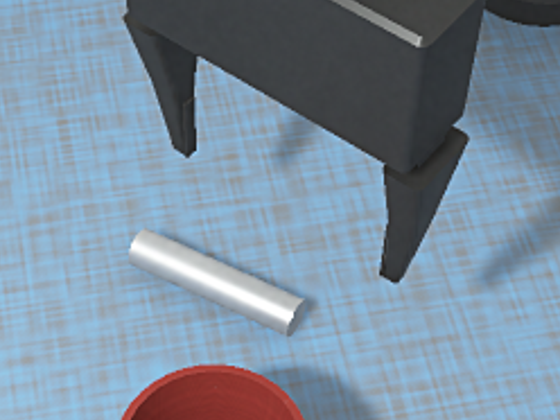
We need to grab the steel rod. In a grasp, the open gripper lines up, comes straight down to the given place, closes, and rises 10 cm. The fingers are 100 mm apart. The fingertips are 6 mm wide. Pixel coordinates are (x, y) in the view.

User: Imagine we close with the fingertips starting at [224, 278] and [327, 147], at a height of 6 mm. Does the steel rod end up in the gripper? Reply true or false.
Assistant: false
